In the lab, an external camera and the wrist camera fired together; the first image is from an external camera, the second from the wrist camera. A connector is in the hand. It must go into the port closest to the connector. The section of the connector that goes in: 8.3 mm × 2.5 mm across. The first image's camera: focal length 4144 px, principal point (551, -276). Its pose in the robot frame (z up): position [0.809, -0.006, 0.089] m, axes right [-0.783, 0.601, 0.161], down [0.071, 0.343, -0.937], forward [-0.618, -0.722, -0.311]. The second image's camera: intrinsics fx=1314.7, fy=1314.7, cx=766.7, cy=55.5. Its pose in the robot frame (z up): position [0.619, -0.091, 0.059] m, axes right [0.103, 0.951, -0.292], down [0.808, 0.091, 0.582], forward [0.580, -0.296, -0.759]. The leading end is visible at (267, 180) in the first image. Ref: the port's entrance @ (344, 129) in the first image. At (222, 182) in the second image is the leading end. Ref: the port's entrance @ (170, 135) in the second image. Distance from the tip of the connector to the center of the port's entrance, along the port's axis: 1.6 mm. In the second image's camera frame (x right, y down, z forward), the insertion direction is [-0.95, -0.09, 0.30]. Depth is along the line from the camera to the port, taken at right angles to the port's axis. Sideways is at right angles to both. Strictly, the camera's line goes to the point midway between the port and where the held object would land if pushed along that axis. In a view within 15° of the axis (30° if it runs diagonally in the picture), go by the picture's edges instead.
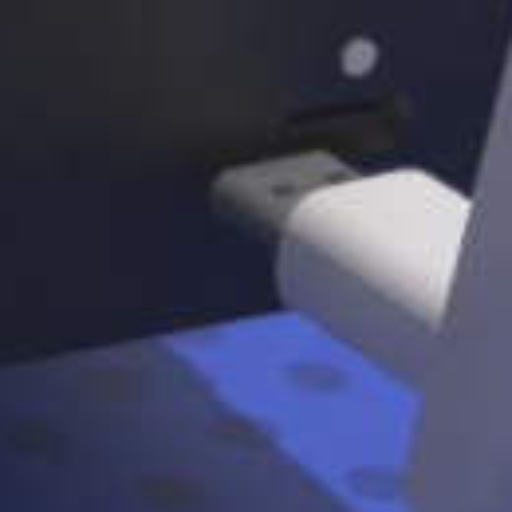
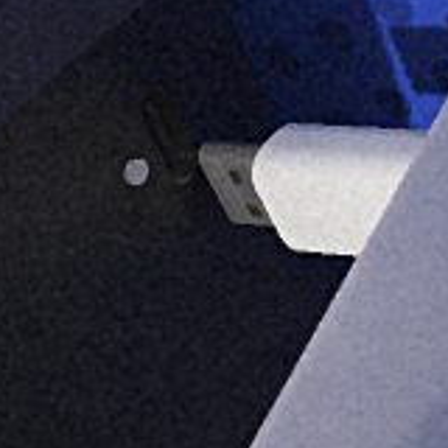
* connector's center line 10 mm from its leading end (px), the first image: (387, 259)
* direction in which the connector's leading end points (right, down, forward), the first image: [-0.66, -0.33, 0.67]
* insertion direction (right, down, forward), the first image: [-0.60, -0.34, 0.72]
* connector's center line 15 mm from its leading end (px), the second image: (372, 193)
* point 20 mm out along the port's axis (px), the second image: (385, 164)
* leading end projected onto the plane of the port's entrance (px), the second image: (206, 179)
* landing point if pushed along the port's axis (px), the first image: (251, 167)
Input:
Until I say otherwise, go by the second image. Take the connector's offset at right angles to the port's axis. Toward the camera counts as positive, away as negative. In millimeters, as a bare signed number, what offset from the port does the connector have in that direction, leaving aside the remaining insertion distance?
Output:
-5.2
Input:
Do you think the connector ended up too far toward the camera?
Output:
No
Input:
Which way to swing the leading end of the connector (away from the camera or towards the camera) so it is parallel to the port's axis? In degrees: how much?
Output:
towards, 3°
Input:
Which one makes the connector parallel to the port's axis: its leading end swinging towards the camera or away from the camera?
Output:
towards
